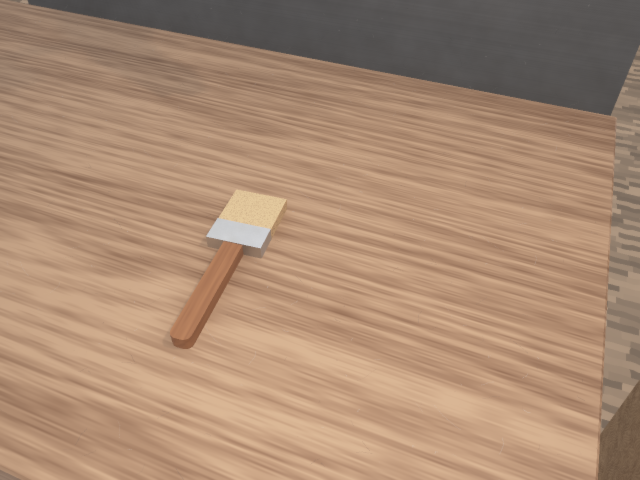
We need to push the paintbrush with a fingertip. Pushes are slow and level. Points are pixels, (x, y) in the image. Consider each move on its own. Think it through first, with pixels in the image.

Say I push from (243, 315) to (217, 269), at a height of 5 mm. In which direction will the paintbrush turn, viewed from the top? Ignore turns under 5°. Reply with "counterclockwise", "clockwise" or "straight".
Center of mass: (234, 246)
Looking along the push, its line passes 23 mm left of the center of mass.
Pushing on the left turns it clockwise.
Answer: clockwise

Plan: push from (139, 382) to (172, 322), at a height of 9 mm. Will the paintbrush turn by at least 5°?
Center of mass: (234, 246)
Looking along the push, its line passes 16 mm left of the center of mass.
The fingertip meets that side 60° from head-on, so it slides along it, and the force ends up near the center of mass.
Answer: No.
